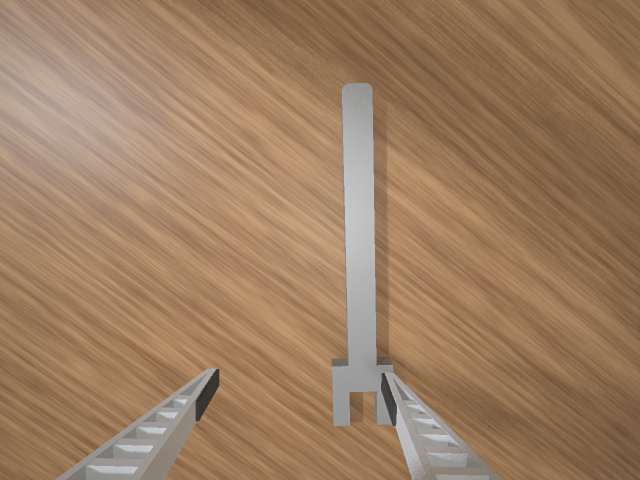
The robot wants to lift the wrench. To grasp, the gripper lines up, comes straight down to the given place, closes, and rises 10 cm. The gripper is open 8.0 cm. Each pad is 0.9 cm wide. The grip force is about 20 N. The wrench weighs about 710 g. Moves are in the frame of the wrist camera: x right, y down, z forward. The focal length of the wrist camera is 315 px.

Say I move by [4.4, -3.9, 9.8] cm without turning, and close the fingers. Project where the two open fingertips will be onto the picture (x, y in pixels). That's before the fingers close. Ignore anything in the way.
[313, 275] and [412, 277]

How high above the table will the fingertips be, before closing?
0.6 cm

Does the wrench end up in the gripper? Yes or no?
Yes

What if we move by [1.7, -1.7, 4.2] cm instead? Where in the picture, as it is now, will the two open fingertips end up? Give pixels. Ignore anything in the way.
[268, 321] and [395, 324]

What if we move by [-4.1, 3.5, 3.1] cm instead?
[168, 412] and [302, 415]
